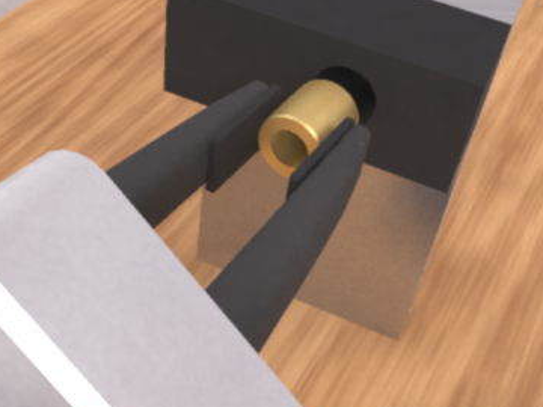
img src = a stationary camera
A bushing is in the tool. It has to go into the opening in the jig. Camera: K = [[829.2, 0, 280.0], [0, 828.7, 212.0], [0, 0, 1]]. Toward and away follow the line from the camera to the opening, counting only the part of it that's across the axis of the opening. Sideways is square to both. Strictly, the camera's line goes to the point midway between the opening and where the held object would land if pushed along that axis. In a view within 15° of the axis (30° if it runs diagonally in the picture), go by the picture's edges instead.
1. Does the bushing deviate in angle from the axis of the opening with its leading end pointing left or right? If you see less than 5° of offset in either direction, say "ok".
right
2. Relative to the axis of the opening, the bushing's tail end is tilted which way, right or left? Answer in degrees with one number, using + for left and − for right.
7.1
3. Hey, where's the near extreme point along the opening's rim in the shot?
x=359, y=73
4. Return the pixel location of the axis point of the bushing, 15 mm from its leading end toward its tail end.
x=299, y=138
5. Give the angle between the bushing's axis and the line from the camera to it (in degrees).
39.1
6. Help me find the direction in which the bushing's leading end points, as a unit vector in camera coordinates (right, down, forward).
[0.49, -0.53, 0.69]
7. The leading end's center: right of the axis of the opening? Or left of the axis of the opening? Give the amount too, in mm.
1 mm left
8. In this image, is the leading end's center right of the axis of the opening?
no
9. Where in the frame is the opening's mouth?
x=342, y=97
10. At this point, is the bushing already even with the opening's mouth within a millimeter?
no
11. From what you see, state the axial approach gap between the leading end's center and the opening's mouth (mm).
9
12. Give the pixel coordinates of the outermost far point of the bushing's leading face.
x=311, y=134
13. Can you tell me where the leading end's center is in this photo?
x=326, y=112
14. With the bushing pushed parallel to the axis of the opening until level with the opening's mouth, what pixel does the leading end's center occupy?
x=338, y=94
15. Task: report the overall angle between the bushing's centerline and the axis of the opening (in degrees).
7.2
